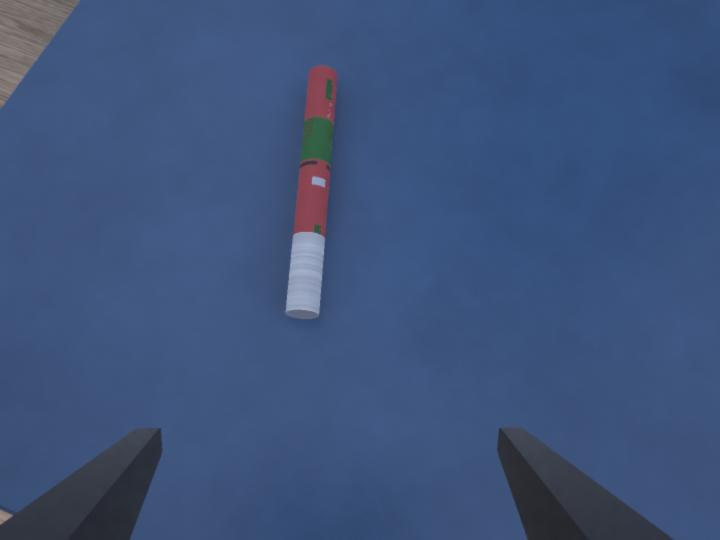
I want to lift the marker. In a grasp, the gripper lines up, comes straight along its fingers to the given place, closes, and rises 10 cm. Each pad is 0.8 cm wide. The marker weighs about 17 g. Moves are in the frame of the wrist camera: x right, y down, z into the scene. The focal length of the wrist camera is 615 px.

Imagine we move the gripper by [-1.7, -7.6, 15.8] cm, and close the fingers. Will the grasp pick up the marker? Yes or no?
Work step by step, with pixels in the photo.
Open fingertips: [227, 205] and [396, 208]
Their height above the table: 0.8 cm
Way in: clear.
The fingers overlap it by 1.2 cm from their tips.
Width at the pads: 1.5 cm
Once gripped, the pads press on it head-on.
Weight: about 17 g
Center of mass: [313, 186]
The pads can hold that.
Answer: Yes
